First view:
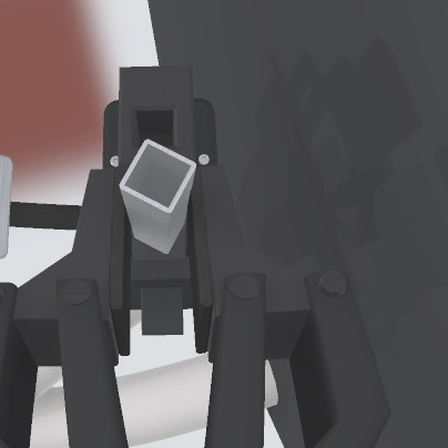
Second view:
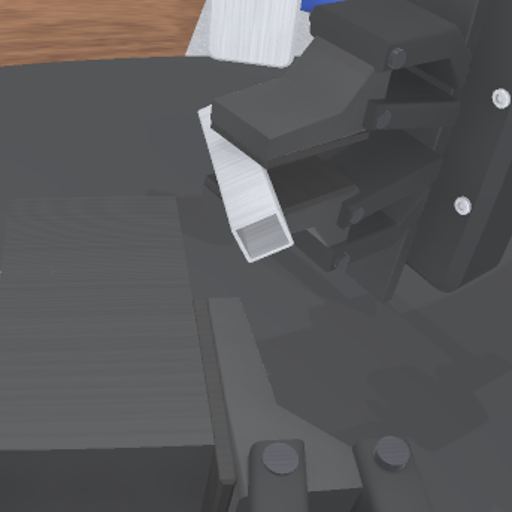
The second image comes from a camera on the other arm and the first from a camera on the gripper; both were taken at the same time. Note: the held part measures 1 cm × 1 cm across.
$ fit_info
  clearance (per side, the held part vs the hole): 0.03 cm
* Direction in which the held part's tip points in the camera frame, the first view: [-0.02, 0.26, 0.97]
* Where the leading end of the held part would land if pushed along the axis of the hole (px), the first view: (159, 229)
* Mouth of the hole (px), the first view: (154, 126)
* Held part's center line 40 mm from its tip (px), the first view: (158, 187)
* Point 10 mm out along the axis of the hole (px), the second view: (115, 205)
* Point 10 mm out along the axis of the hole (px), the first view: (153, 112)
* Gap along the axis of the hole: 0.8 mm
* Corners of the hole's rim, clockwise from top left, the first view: (135, 109), (173, 108), (174, 144), (135, 145)
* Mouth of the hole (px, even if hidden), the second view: (117, 236)

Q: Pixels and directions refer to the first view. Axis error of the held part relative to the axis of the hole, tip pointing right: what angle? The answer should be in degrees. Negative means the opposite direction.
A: -1.0

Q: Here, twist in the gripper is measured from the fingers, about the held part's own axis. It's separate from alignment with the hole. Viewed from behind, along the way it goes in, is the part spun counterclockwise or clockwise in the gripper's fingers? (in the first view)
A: clockwise

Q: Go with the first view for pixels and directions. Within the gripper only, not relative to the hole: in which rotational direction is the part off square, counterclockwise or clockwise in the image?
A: Clockwise

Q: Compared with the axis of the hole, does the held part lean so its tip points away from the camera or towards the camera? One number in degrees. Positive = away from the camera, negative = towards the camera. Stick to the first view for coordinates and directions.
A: -0.5
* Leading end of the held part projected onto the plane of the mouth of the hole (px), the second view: (263, 239)
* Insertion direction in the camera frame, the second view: [0.06, 0.73, -0.68]
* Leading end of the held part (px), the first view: (159, 229)

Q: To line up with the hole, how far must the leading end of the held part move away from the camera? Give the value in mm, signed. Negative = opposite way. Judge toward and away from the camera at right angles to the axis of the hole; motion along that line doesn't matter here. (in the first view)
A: 28.4

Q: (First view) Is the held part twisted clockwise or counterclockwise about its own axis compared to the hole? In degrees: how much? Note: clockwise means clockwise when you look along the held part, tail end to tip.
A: Clockwise, 28.9°

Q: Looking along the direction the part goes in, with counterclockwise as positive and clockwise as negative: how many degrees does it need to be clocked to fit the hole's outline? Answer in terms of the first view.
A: 28.9°
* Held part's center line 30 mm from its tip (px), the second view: (236, 155)
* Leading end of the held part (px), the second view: (263, 236)

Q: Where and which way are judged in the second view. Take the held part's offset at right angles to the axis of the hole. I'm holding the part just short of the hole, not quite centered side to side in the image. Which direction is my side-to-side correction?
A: Leftward.
